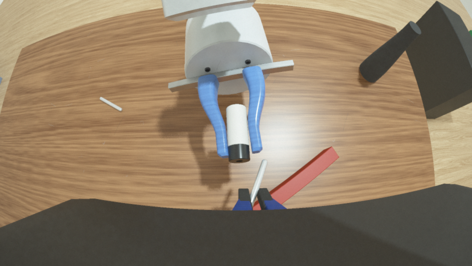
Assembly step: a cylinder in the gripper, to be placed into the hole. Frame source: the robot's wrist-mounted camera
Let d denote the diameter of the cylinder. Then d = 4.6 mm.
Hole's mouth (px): (239, 161)
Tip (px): (265, 159)
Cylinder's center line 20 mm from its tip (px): (256, 185)
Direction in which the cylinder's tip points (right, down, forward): [0.35, -0.82, 0.46]
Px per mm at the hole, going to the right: 1.4
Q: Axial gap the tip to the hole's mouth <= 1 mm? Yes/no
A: Yes
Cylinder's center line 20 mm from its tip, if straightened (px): (267, 187)
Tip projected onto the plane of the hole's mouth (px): (265, 159)
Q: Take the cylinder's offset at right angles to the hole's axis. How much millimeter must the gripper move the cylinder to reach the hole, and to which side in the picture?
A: 18.7 mm to the left
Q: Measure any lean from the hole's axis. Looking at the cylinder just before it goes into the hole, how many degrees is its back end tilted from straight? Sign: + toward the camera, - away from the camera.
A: +12°
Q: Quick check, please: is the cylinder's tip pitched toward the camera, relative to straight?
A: No
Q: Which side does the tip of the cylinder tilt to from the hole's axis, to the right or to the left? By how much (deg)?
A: 22° right
